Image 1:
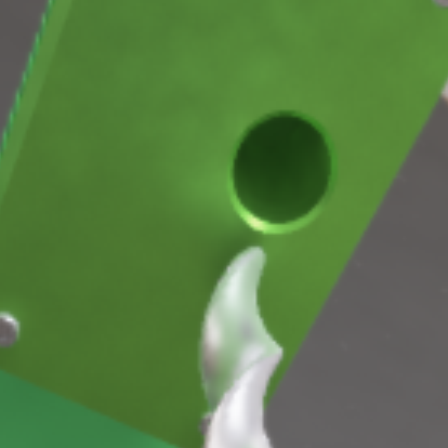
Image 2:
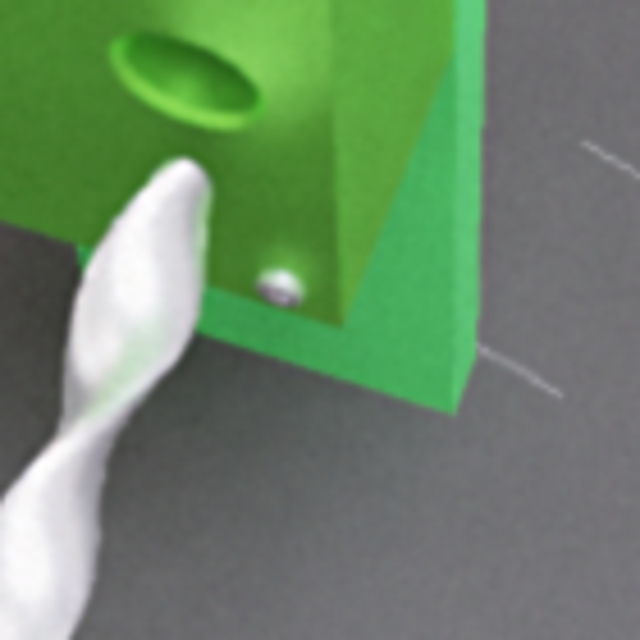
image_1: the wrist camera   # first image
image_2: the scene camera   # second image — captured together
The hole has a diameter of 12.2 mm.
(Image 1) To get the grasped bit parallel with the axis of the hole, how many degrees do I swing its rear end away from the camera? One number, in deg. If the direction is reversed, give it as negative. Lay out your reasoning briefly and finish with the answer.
Leading end at (238, 281)
30 mm back along its center line: (242, 417)
If it were straight, that would be at (254, 395)
The difference has a component of 19.5 px further from the camera
At about 8.35 px/mm, that's 19.5 / 8.35 = 2.3 mm
Its rear end leans asin(2.3 / 30) = 4° that way, so its leading end points nearer to the camera
So: -4
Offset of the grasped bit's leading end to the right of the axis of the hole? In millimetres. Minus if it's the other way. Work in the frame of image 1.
-7.7
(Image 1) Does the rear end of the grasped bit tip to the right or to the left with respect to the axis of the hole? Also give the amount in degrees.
3° left
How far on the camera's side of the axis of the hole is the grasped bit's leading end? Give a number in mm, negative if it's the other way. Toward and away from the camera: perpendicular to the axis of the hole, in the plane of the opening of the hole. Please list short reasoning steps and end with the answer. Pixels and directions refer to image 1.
Image 1: leading end at (238, 281), hole at (282, 173)
Image 2: leading end at (186, 184), hole at (187, 80)
Let g be the gap along the axis, d the offset away from image 1's camera, and s the offset to the right in image 1
s ≈ -7.7 mm
In image 1 it looks 9.8 mm out along the axis: 0.33 g + 0.94 d + 0.06 s = 9.8
In image 2 it looks 8.0 mm out along the axis: 0.9 g + 0.26 d - 0.36 s = 8.0
Solving: g = 3.0 mm, d = 9.9 mm
So: -9.9
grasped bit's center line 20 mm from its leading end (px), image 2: (101, 397)
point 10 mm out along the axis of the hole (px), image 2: (143, 182)
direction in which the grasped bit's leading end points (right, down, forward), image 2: [0.34, -0.85, 0.41]
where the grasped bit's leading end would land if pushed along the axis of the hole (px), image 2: (199, 154)
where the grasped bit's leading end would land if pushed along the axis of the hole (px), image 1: (236, 271)
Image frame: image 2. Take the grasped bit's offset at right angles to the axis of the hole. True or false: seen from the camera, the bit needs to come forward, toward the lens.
True
